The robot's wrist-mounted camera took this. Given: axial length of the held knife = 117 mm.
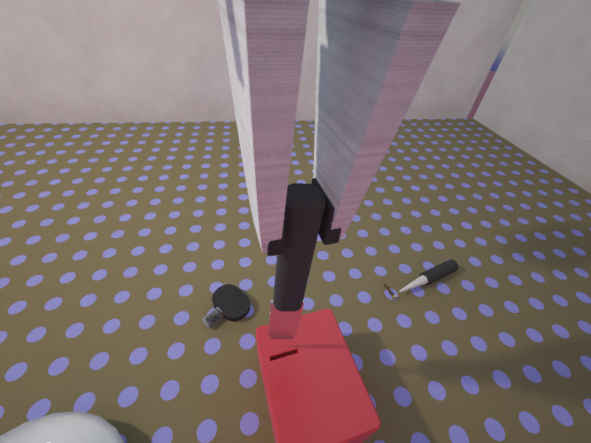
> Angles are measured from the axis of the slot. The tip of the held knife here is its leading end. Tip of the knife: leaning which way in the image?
Left
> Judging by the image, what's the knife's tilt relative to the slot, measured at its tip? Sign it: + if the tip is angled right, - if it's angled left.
-3°
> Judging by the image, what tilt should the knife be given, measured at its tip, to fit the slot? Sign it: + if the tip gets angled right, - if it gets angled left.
3°
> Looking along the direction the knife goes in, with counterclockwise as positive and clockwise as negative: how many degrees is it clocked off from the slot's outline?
-14°
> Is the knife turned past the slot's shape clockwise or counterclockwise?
clockwise
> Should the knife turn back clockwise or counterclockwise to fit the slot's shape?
counterclockwise
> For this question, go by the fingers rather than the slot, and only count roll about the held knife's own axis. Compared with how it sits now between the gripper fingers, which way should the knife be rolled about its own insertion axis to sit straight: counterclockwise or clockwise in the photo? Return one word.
counterclockwise
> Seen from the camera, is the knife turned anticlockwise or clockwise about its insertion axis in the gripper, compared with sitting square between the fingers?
Clockwise
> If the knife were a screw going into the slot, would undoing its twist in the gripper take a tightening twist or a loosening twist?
It would take a loosening twist of 14 degrees.
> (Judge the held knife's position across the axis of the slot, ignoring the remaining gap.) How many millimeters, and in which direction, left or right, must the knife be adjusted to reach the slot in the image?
2 mm, right
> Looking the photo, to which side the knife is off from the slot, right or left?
Left
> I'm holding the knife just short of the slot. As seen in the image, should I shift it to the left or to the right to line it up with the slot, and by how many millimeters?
To the right, 2 mm
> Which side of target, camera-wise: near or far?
Far.
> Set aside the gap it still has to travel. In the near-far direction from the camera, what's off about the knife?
It's too far from the camera.
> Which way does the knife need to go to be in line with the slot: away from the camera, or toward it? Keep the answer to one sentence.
It needs to go toward the camera.
